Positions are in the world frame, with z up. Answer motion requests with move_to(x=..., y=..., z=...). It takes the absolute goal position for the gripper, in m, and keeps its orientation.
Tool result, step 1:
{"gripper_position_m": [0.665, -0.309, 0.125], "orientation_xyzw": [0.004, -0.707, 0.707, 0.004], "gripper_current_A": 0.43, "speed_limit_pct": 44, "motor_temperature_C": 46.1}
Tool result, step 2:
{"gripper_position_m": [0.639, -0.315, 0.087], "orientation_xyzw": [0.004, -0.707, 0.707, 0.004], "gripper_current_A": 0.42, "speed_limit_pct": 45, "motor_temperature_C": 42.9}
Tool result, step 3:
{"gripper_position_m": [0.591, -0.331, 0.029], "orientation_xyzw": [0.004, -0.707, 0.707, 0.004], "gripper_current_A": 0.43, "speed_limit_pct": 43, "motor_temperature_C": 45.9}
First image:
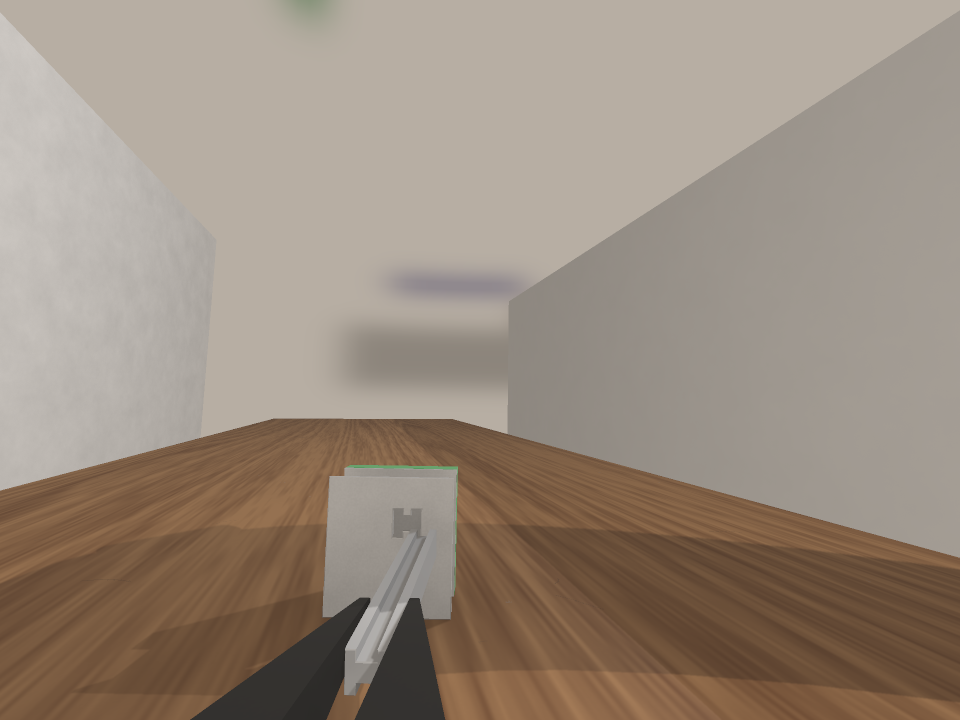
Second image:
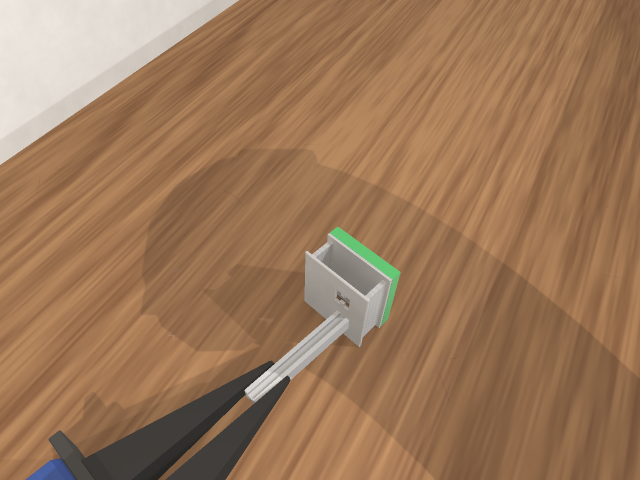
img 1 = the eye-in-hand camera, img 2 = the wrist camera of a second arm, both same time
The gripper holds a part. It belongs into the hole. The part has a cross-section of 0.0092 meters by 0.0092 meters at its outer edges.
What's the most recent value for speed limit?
43%

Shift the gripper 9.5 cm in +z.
move_to(x=0.591, y=-0.331, z=0.124)

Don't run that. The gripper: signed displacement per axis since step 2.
[-0.048, -0.016, -0.058]
